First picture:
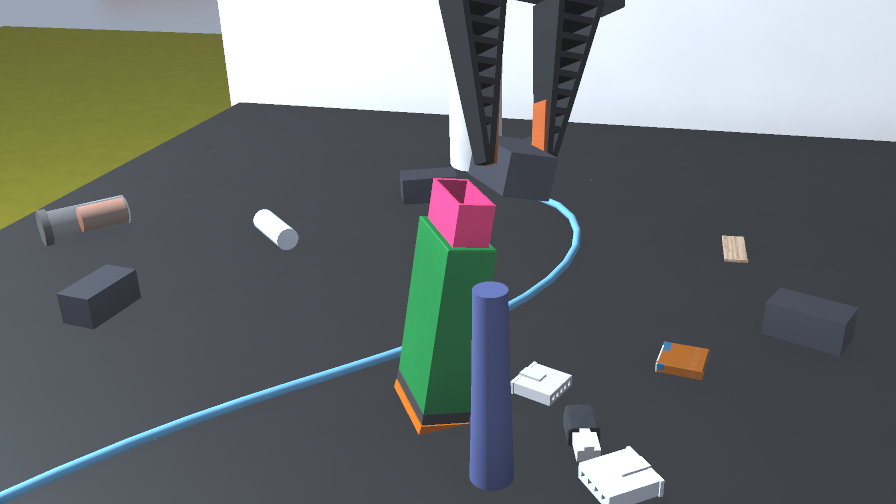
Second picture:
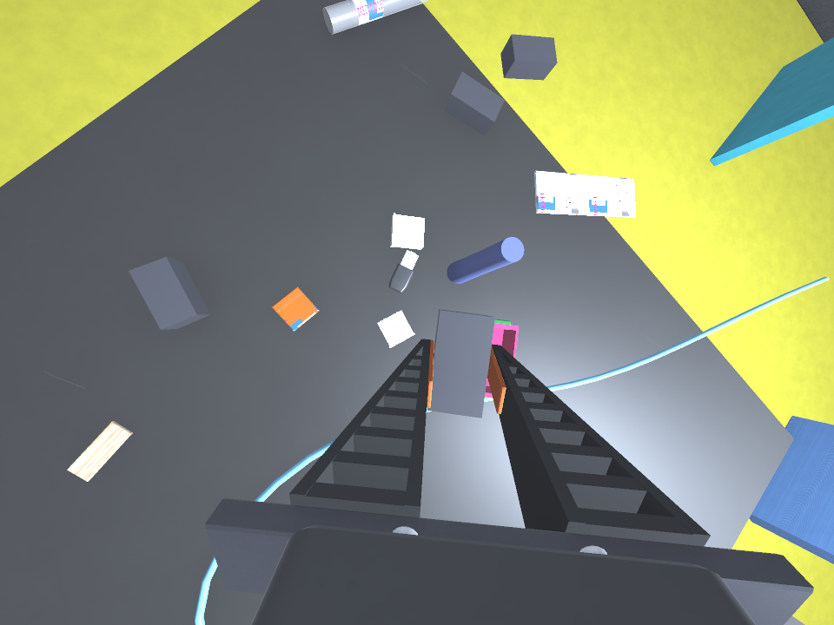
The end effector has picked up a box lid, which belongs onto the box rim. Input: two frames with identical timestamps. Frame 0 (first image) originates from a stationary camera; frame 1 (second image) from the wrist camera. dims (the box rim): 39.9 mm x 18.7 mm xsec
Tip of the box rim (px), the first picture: [463, 191]
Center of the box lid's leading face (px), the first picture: [507, 187]
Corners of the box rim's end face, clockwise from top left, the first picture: [433, 177], [467, 179], [495, 205], [459, 204]
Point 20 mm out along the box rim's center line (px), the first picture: [469, 152]
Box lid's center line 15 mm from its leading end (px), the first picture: [513, 158]
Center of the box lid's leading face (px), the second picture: [456, 355]
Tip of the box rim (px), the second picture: [497, 360]
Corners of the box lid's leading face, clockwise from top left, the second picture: [438, 309], [486, 315], [474, 402], [427, 395]
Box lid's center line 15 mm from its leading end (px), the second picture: [459, 361]
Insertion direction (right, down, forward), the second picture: [-0.05, 0.05, 1.00]
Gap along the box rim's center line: 2.9 mm
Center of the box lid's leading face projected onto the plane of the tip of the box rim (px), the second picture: [456, 355]
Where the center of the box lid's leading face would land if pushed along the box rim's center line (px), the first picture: [506, 192]
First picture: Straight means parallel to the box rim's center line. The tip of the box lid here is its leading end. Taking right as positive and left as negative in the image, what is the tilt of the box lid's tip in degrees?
-2°
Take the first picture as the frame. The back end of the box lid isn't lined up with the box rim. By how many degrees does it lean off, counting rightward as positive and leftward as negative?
+2°
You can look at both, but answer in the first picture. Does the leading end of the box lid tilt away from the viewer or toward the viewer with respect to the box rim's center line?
Toward
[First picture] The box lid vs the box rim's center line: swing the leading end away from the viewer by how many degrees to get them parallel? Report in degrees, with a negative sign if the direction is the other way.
6
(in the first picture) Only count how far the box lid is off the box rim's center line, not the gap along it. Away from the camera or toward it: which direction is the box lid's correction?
Toward the camera.
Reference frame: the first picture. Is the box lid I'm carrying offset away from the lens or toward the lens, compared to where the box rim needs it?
It's offset away from the lens.
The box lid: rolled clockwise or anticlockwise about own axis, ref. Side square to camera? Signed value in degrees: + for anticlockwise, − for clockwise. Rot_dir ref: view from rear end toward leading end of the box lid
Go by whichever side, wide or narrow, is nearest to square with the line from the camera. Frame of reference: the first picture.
26
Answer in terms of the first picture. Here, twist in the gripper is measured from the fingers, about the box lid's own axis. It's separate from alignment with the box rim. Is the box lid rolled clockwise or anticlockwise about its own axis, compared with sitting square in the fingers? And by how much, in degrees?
3° clockwise
